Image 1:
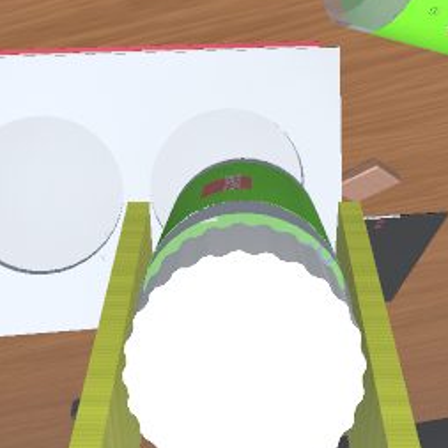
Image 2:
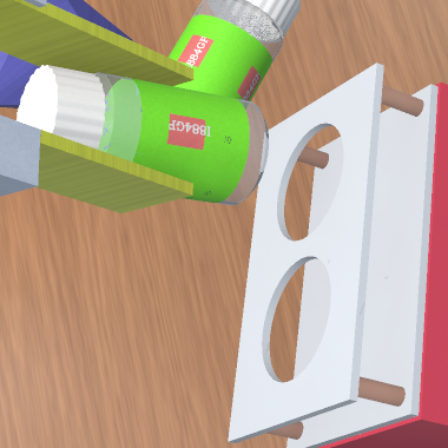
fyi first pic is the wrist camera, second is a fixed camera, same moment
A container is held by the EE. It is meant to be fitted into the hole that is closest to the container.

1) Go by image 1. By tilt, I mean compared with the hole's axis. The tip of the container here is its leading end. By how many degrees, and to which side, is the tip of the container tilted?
8° to the right
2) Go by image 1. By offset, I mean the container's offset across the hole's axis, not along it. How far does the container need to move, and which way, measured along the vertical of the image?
3.8 mm toward the top
